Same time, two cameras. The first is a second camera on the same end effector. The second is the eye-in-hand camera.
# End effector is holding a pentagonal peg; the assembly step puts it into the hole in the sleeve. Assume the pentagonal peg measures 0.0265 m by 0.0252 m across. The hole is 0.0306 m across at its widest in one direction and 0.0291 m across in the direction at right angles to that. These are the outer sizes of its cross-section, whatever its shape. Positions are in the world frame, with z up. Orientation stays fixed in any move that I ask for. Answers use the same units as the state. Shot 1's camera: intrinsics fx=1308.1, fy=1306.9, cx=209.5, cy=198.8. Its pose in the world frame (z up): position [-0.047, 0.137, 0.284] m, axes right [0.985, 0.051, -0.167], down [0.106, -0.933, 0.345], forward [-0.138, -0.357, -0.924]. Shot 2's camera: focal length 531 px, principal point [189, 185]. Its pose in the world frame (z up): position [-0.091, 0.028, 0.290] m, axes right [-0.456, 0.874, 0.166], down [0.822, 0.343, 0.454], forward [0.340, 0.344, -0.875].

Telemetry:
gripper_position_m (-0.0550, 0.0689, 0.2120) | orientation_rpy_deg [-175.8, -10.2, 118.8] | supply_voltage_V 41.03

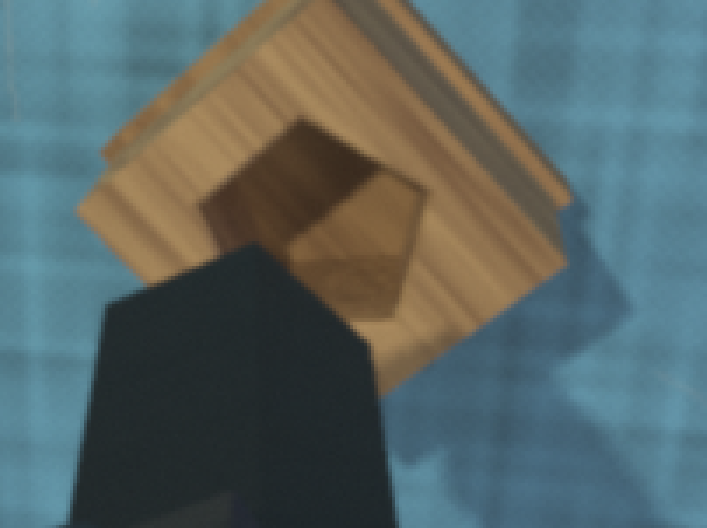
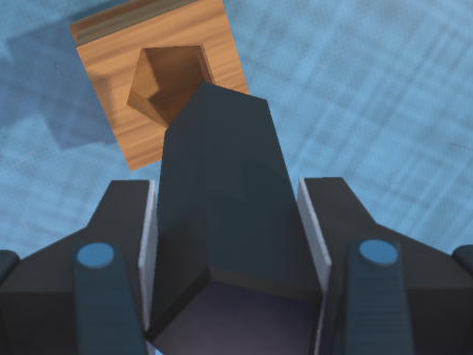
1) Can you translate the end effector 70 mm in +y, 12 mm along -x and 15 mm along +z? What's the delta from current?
(-0.0120, 0.0700, 0.0150)
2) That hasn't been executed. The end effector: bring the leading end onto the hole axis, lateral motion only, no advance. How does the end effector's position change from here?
(0.0047, -0.0044, 0.0000)
